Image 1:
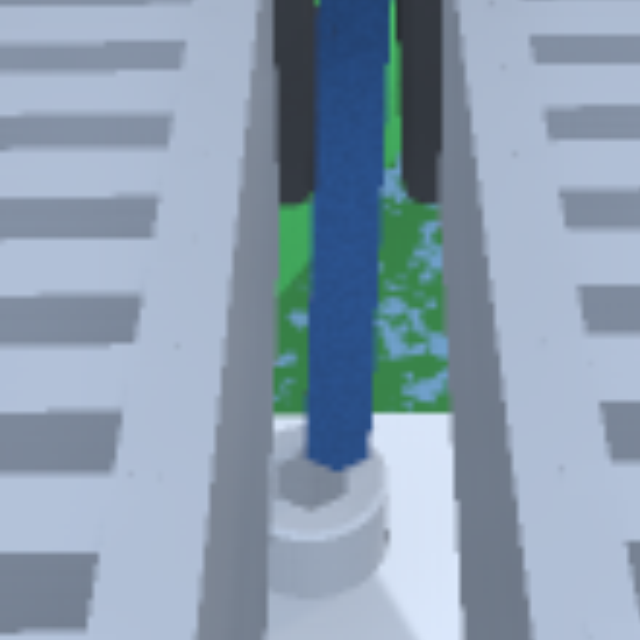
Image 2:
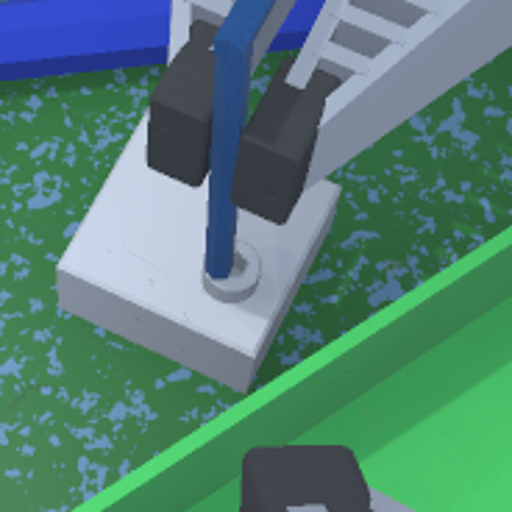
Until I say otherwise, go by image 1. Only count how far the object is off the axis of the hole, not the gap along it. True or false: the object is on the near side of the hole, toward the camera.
False

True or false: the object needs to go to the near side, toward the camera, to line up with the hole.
True

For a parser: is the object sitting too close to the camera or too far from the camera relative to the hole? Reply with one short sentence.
It is too far from the camera.

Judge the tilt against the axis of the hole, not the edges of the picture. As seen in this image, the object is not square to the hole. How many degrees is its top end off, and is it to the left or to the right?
2 degrees, to the right

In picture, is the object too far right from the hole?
Yes
